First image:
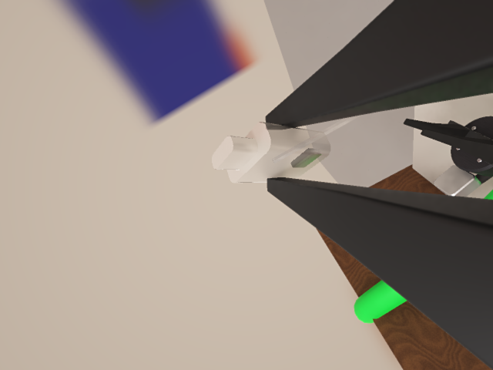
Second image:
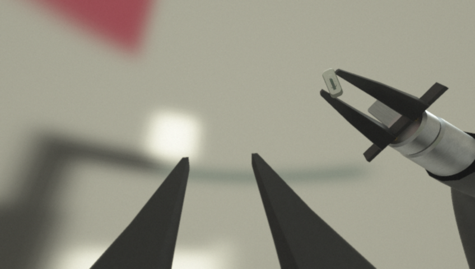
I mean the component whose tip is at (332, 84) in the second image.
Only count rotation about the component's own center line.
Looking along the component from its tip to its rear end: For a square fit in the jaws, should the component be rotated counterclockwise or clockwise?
Counterclockwise
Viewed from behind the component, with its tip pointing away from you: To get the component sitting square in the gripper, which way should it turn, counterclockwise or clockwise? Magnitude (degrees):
32 degrees clockwise
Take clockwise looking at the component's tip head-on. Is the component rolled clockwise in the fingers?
Yes
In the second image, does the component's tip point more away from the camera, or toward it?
Toward
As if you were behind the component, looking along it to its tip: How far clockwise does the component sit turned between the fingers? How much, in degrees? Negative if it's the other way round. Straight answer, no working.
-32
